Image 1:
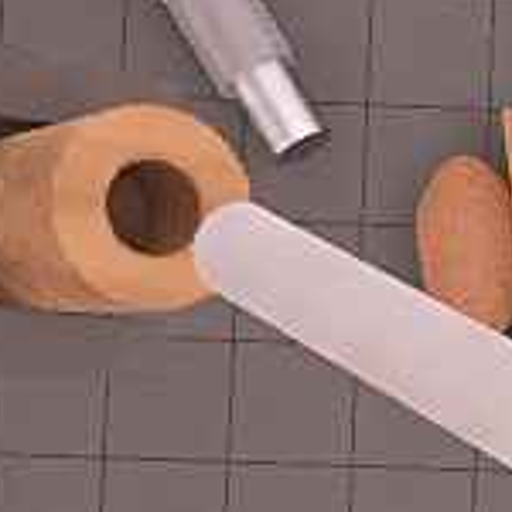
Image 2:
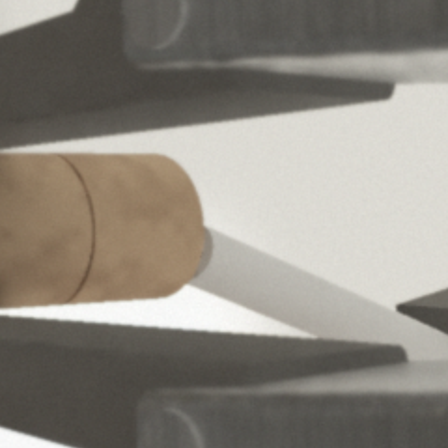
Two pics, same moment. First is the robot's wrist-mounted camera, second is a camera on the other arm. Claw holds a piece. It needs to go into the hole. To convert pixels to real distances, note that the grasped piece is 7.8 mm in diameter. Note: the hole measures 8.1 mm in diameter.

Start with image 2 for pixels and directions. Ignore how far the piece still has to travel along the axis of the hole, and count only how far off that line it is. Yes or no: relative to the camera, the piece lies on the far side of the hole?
Yes
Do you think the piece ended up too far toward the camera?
No
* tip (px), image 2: (186, 251)
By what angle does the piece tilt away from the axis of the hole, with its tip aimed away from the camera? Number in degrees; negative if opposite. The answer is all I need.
-11
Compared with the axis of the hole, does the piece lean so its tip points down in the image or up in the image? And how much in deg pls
17 deg up
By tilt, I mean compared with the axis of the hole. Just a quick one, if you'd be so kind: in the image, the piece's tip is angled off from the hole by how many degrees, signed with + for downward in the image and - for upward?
-17°
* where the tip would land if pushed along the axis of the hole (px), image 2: (134, 253)
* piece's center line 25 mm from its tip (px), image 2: (301, 300)
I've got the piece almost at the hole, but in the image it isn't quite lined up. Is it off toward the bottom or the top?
bottom
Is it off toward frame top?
No
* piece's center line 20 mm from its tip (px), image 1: (374, 325)
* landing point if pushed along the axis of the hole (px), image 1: (201, 251)
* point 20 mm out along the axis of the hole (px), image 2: (283, 222)
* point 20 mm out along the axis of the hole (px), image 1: (249, 195)
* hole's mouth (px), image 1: (156, 207)
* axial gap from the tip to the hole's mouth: 7.9 mm
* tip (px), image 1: (236, 248)
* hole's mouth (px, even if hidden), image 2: (155, 226)
